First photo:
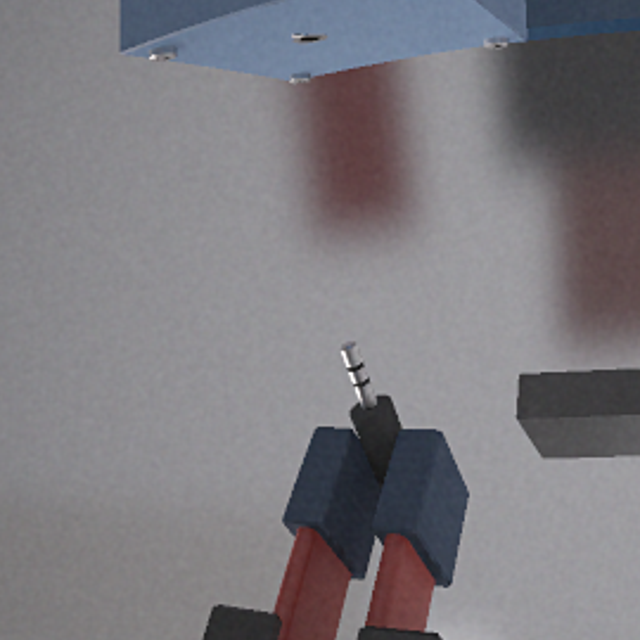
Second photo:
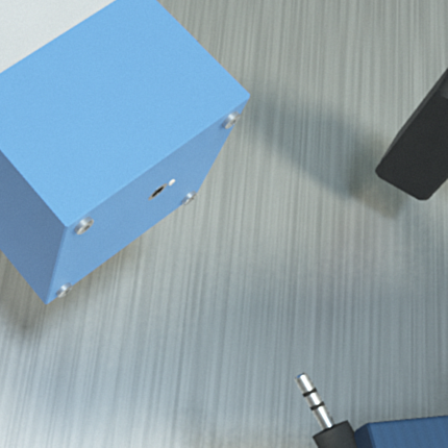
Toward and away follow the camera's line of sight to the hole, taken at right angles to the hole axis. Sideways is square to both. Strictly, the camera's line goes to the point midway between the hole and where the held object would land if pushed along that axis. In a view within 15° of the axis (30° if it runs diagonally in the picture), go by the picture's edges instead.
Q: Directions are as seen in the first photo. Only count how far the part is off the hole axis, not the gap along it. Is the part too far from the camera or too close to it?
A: Too far from the camera, by 4.8 mm.
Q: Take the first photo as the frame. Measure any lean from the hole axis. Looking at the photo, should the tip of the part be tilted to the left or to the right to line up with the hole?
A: To the right.
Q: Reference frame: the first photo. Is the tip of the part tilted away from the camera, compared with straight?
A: No
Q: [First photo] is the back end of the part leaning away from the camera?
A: yes
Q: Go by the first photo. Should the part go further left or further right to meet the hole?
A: left
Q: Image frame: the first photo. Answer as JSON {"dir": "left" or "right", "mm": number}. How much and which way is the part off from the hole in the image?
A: {"dir": "right", "mm": 1.7}
